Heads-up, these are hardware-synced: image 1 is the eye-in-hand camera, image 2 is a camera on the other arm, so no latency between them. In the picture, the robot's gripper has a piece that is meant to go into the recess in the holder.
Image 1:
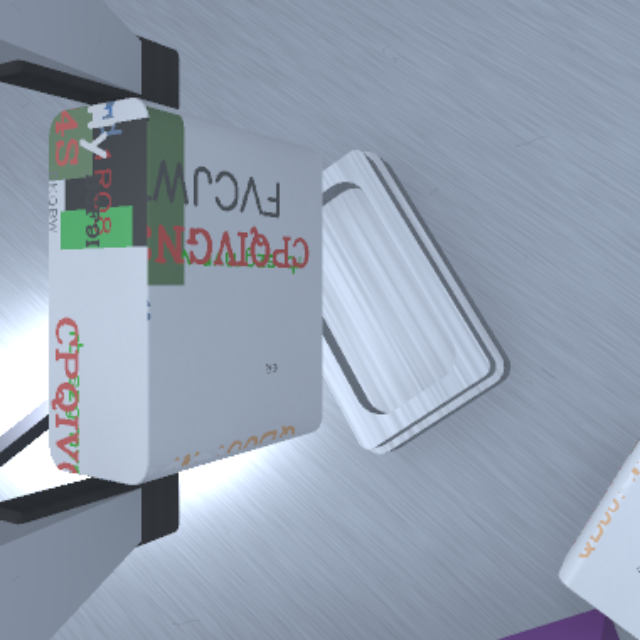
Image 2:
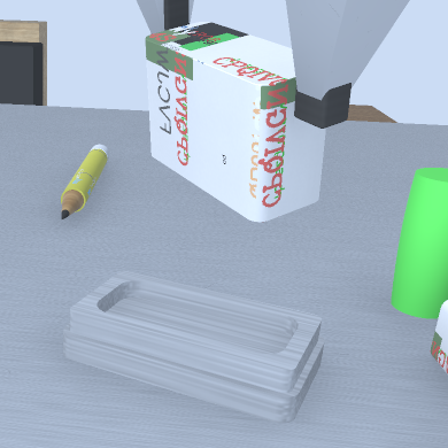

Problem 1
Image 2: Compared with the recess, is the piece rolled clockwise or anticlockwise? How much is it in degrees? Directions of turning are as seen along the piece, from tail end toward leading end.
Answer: clockwise, 35 deg

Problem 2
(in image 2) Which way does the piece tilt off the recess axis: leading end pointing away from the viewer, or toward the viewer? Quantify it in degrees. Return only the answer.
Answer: away, 13 deg

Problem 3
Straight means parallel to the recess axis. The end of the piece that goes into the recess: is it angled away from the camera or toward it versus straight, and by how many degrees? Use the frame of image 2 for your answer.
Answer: Away from the camera, 13°

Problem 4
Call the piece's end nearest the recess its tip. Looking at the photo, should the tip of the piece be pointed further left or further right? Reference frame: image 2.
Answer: It should be pointed further left.

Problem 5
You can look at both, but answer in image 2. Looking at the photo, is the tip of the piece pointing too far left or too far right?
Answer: It's pointing too far right.

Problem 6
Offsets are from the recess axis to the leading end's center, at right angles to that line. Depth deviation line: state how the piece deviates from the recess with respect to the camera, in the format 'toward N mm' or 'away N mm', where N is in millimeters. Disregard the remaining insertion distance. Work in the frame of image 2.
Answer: toward 1.3 mm
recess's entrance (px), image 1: (361, 294)
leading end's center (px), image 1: (277, 289)
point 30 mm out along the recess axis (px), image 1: (304, 278)
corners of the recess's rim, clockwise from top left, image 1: (267, 232), (352, 171), (466, 363), (371, 425)
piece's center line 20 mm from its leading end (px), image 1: (190, 290)
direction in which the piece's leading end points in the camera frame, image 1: [0.43, 0.00, 0.90]
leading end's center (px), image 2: (228, 174)
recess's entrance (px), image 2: (195, 313)
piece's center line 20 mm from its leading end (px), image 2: (229, 108)
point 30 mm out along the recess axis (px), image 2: (204, 224)
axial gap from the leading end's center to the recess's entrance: 46.2 mm
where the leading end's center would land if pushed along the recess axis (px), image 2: (212, 317)
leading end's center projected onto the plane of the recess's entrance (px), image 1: (373, 311)

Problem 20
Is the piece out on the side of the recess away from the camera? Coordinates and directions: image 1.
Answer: No
